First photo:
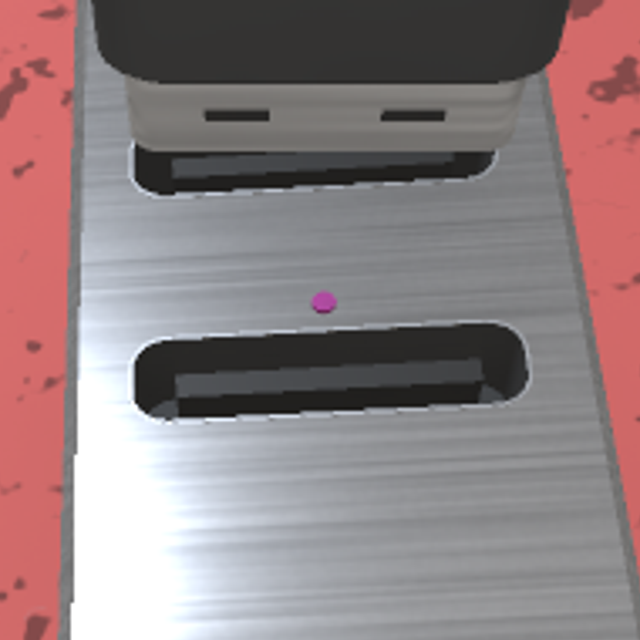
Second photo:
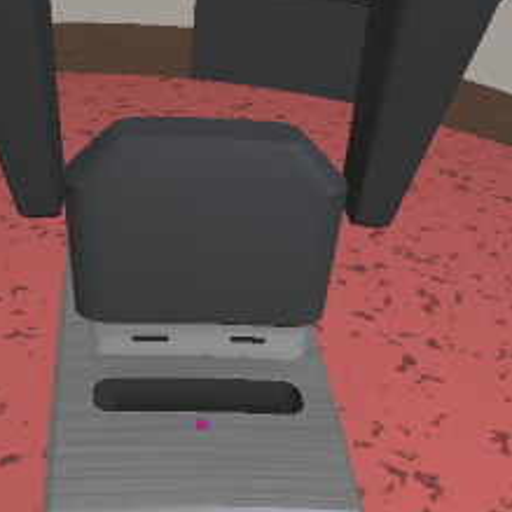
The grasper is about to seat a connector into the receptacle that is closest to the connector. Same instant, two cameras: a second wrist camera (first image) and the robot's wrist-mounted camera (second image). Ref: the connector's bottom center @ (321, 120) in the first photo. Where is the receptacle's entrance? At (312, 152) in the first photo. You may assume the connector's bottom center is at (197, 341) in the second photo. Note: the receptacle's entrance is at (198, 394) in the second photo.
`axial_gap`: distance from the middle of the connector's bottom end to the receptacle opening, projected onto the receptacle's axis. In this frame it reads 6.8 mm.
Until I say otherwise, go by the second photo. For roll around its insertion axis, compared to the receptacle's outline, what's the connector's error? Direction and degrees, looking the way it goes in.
Clockwise 2°
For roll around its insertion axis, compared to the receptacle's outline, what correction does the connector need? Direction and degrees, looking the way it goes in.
Counterclockwise 2°
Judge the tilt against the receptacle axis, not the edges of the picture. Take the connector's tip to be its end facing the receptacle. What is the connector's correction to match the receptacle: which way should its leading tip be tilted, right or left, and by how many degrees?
Left, 2 degrees
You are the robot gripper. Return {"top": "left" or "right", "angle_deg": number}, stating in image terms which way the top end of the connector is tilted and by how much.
{"top": "left", "angle_deg": 2}
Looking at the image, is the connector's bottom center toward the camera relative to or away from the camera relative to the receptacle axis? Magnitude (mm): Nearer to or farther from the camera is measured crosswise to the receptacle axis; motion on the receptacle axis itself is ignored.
away, 4.4 mm
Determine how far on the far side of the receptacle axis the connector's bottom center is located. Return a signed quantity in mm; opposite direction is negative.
4.4
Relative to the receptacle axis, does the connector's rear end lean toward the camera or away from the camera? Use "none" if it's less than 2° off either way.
none
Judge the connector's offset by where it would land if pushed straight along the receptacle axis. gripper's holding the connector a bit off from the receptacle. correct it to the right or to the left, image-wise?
to the right
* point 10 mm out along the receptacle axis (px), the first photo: (314, 44)
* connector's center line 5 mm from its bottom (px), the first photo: (325, 62)
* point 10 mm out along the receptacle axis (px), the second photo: (204, 342)
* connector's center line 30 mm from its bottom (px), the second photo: (206, 159)
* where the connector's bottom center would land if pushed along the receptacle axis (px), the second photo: (194, 375)
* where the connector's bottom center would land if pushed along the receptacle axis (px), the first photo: (319, 190)
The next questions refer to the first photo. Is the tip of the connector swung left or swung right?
It's swung left.
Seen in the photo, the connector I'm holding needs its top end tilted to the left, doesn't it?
Yes
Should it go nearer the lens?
No
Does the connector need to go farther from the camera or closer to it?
Farther from the camera, by 4.5 mm.
